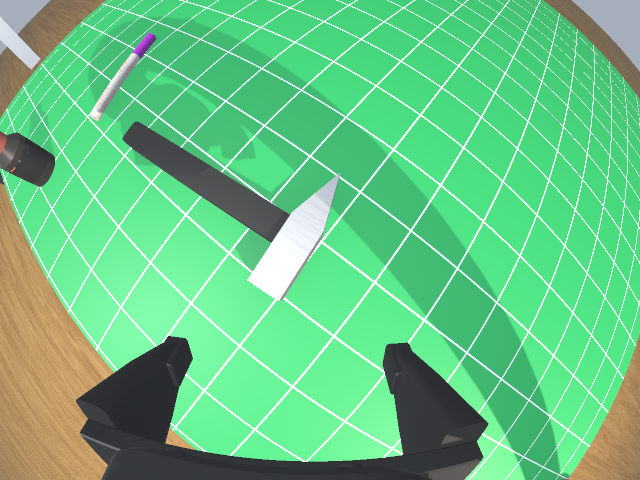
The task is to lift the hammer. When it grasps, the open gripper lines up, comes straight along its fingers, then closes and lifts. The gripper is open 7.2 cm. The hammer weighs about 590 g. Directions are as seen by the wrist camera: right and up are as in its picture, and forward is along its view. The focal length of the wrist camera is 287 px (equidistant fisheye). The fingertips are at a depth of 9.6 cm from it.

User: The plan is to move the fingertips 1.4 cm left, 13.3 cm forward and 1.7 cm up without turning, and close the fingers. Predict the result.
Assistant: It swings in the fingers, since they grip too far from its center of mass.
